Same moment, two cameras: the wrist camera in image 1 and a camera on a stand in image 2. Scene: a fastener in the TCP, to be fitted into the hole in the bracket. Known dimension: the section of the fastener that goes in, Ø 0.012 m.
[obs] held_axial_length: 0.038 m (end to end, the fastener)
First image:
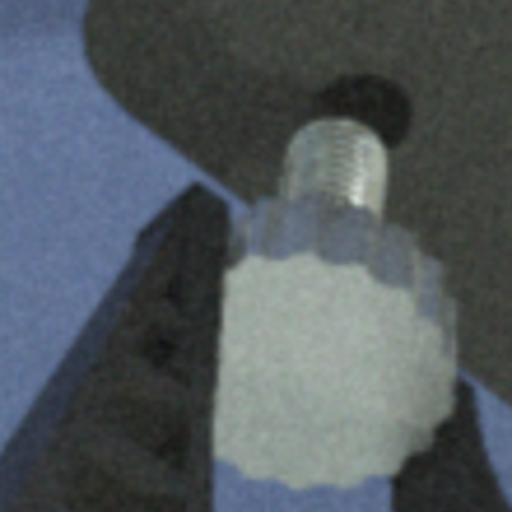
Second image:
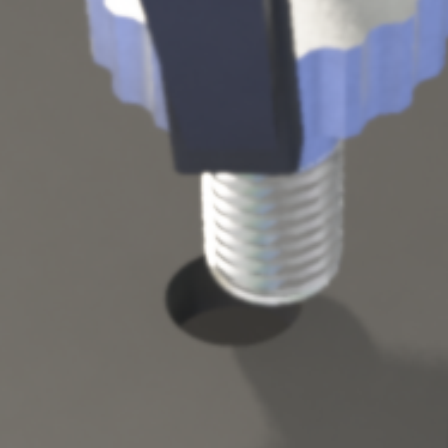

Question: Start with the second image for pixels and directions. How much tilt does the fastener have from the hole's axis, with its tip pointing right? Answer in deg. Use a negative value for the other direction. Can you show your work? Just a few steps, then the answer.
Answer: Tip at [274, 257]
10 mm back along its center line: [273, 179]
If it were straight, that would be at [274, 172]
The difference has a component of 1.6 px left
At about 11.84 px/mm, that's 1.6 / 11.84 = 0.1 mm
Its back end leans asin(0.1 / 10) = 1° that way, so its tip points right
Answer: +1
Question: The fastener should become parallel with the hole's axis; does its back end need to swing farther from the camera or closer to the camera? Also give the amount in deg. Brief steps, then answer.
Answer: Tip at [274, 257]
10 mm back along its center line: [273, 179]
If it were straight, that would be at [274, 172]
The difference has a component of 6.7 px closer to the camera
At about 7.81 px/mm, that's 6.7 / 7.81 = 0.9 mm
Its back end leans asin(0.9 / 10) = 5° that way, so its tip points farther from the camera
Answer: 5° farther
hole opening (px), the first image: [361, 115]
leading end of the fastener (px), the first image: [337, 158]
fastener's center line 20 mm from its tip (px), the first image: [320, 261]
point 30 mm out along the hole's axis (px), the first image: [358, 282]
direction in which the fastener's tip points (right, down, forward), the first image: [0.10, -0.45, 0.89]
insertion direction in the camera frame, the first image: [0.04, -0.50, 0.86]
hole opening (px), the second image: [234, 297]
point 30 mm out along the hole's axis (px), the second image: [230, 34]
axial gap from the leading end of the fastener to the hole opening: 5.6 mm
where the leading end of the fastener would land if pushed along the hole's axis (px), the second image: [274, 303]
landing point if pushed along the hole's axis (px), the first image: [338, 131]
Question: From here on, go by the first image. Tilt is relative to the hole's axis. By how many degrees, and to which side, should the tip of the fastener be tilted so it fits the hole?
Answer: 4° to the left
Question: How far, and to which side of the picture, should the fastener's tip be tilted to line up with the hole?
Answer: 4° to the left
